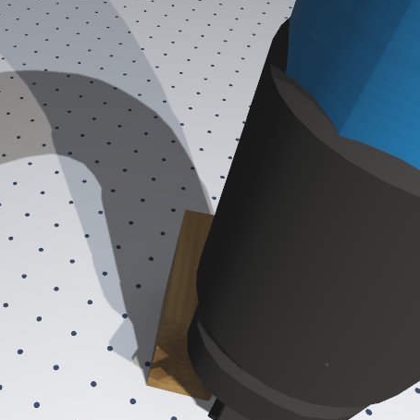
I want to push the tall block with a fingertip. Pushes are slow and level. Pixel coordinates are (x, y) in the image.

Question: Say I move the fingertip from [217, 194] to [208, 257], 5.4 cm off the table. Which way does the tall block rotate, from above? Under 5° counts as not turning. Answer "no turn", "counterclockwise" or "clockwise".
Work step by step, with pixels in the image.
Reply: In the image, it goes mostly down.
The center of mass is at [197, 310]. Projected to the push's height, it's at [203, 295].
The push's line passes through the center of mass.
Pushing down, through the center of mass, slides it with almost no turn.
Answer: no turn
